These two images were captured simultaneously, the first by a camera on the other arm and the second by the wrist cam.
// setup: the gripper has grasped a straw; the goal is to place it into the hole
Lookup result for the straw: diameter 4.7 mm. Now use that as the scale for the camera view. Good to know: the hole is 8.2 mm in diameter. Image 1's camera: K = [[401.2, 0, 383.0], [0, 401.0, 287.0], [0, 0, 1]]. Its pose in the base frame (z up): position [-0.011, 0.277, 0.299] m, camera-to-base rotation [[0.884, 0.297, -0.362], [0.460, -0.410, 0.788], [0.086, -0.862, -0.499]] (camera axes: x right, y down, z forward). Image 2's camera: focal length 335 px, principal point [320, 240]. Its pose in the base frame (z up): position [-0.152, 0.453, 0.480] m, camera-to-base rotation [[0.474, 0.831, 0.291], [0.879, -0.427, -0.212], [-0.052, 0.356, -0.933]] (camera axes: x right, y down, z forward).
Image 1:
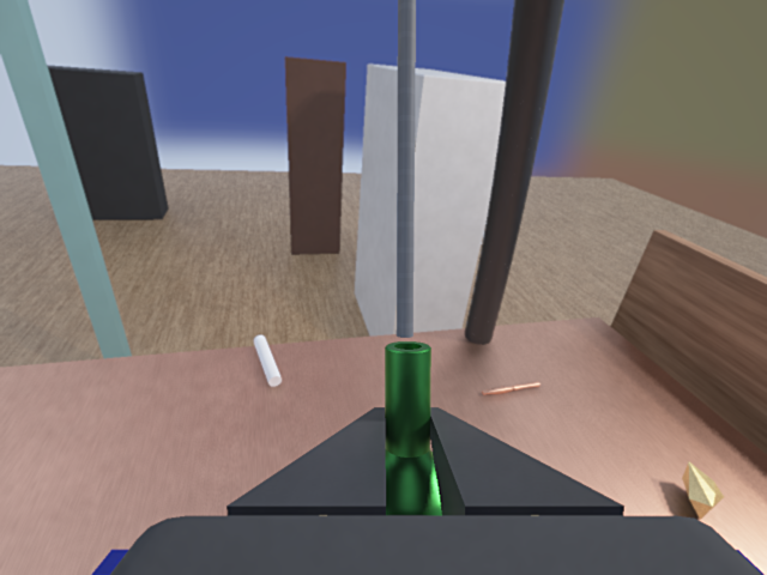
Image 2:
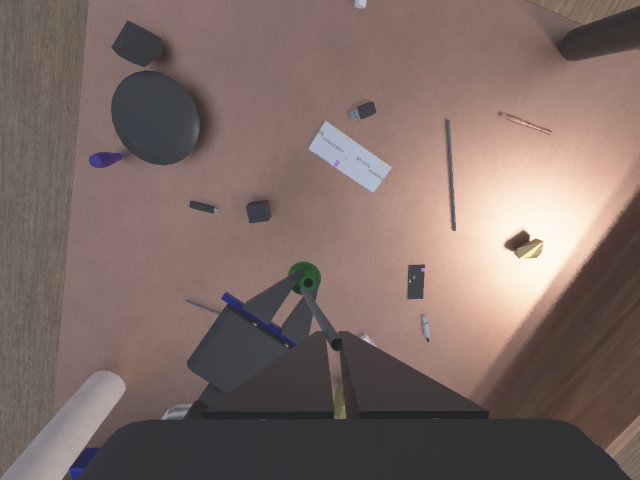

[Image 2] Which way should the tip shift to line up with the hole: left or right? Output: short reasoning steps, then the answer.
Tip at [302, 289], hole at [308, 282]
Gap along the axis ≈ 4.6 mm
Pushed straight in, it lands at [302, 288]
Its miss has a component of 5.8 px left
Scale that way ≈ 1.16 px/mm
Offset = 5.8 / 1.16 = 5.0 mm
Answer: right
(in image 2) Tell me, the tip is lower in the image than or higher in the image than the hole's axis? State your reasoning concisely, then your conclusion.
Tip at [302, 289], hole at [308, 282]
Gap along the axis ≈ 4.6 mm
Pushed straight in, it lands at [302, 288]
Its miss has a component of 5.7 px toward the bottom of the picture
Scale that way ≈ 1.17 px/mm
Offset = 5.7 / 1.17 = 4.9 mm
Answer: lower
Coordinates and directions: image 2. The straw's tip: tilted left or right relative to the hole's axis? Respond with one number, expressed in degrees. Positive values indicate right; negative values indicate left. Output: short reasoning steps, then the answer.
Tip at [302, 289]
50 mm back along its center line: [308, 297]
If it were straight, that would be at [307, 297]
The difference has a component of 0.1 px right
At about 1.43 px/mm, that's 0.1 / 1.43 = 0.1 mm
Its back end leans asin(0.1 / 50) = 0° that way
Answer: 0
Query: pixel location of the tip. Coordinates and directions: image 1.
[404, 335]
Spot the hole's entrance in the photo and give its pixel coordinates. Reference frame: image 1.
[408, 346]
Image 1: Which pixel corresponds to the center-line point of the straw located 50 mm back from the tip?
[405, 151]
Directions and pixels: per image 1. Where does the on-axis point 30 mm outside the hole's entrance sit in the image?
[408, 244]
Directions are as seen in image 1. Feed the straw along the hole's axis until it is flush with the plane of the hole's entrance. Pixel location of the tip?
[404, 352]
